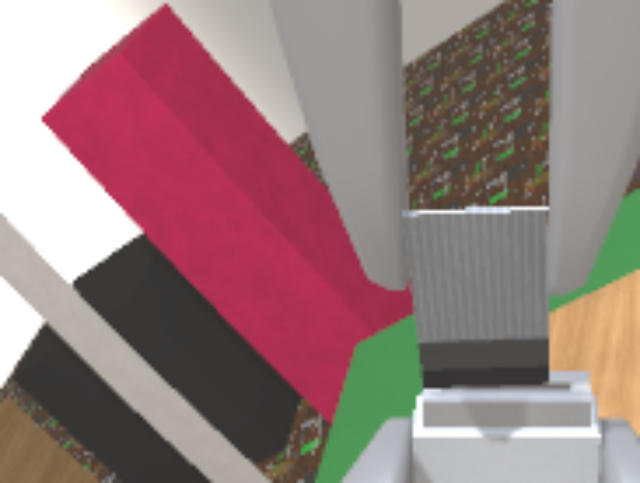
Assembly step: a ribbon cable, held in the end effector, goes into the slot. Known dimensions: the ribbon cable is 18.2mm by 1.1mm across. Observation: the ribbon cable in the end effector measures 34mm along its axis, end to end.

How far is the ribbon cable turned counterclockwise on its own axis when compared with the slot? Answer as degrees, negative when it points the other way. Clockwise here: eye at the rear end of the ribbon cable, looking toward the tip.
+1.3
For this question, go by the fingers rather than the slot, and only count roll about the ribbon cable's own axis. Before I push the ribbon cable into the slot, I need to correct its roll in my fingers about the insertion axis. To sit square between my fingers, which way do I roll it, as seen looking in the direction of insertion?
Clockwise
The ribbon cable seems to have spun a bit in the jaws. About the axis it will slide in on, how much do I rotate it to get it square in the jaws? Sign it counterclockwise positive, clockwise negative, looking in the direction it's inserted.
-4.4°
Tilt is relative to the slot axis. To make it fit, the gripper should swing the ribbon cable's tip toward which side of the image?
Left
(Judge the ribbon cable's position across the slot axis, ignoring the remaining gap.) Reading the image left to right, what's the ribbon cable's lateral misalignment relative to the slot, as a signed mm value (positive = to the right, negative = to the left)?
-3 mm
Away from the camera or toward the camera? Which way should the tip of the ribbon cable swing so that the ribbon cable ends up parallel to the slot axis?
Toward
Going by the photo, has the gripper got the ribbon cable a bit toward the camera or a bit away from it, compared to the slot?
A bit toward the camera, 2 mm.
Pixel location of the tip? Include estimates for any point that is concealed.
(486, 383)
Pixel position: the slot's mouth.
(506, 386)
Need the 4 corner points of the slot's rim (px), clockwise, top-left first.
(443, 382), (569, 382), (570, 389), (442, 389)
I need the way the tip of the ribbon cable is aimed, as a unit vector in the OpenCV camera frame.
[0.03, 0.79, 0.62]
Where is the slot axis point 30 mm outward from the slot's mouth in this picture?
(506, 204)
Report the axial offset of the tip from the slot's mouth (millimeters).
2 mm
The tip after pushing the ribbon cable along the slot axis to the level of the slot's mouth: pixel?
(486, 395)
